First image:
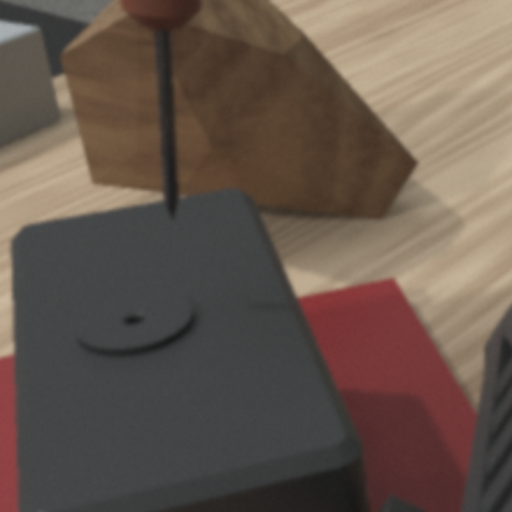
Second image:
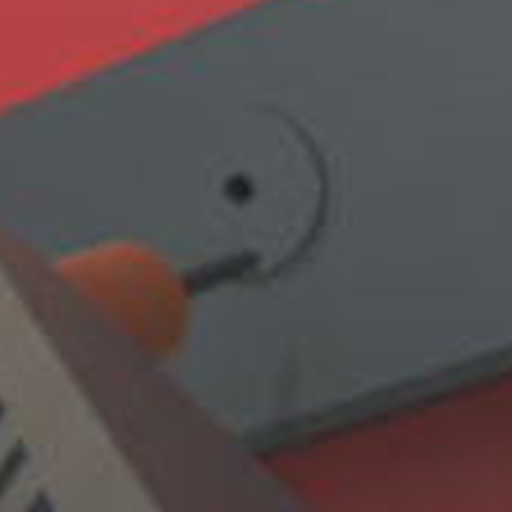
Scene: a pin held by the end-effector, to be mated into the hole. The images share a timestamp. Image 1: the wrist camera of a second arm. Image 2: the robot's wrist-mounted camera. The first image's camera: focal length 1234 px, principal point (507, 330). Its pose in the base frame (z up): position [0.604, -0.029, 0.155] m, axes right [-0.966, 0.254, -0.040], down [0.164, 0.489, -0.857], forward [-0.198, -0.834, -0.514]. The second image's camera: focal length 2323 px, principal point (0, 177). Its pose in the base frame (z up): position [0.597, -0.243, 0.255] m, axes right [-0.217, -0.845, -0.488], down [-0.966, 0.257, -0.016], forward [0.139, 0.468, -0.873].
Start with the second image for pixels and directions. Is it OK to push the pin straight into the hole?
No. Tilt the pin's tail end 7 deg up in the image and 3 deg farther from the camera, pivoting on its tip. Shift the pin 5.3 mm up in the image and 6.3 mm farther from the camera. Then guide it straight in.
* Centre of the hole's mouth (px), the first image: (134, 318)
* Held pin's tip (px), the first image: (172, 219)
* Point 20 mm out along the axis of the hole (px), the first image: (100, 170)
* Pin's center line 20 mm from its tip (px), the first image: (164, 62)
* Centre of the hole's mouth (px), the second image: (238, 190)
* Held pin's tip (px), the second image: (260, 256)
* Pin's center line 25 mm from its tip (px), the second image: (133, 305)
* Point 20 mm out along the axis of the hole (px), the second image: (132, 187)
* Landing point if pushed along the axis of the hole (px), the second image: (310, 254)
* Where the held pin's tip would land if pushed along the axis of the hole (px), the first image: (187, 292)
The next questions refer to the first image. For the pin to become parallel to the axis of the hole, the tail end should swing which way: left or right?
Left
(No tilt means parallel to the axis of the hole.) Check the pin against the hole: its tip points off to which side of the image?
Left
